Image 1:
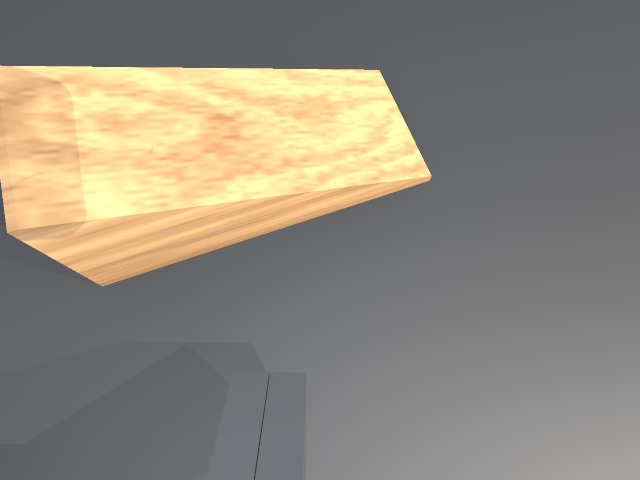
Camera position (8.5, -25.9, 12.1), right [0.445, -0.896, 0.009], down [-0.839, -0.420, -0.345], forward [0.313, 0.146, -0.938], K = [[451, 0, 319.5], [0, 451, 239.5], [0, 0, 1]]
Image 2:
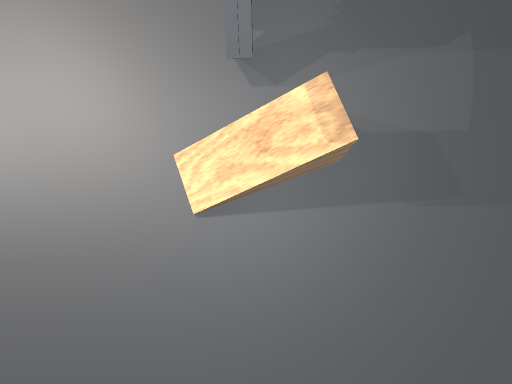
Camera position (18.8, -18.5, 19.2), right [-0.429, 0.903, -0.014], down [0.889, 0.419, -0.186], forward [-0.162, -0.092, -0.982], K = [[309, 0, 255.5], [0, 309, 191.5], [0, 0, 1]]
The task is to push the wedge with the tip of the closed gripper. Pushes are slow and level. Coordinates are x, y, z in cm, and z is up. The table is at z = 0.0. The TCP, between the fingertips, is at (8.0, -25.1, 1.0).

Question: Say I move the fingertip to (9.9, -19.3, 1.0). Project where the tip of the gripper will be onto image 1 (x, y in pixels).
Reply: (111, 233)

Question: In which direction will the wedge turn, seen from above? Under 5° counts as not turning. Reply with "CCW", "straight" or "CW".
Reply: CW
